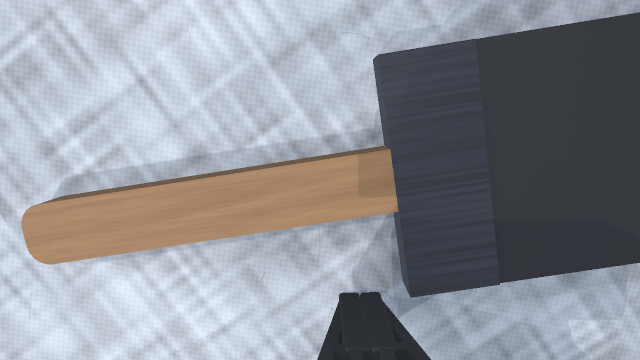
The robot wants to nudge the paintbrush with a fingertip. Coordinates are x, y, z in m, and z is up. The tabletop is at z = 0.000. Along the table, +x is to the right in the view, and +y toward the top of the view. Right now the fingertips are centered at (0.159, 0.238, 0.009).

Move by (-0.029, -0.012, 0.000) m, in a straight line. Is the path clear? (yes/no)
yes
